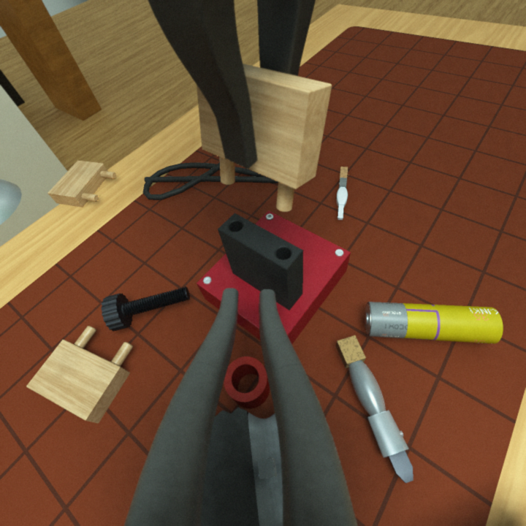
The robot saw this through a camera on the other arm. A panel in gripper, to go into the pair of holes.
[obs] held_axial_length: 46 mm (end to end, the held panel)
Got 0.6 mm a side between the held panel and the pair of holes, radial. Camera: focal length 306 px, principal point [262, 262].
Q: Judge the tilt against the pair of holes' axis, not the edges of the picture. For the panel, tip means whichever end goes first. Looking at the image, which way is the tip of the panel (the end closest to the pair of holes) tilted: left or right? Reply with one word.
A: left

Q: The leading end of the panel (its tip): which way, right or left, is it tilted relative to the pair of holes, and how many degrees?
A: Left, 10.3°

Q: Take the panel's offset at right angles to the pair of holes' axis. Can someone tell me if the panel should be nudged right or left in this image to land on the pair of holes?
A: It should be nudged left.

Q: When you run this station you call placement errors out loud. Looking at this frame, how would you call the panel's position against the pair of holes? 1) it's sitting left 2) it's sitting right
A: 2

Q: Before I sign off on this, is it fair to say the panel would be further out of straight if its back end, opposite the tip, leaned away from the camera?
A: Yes
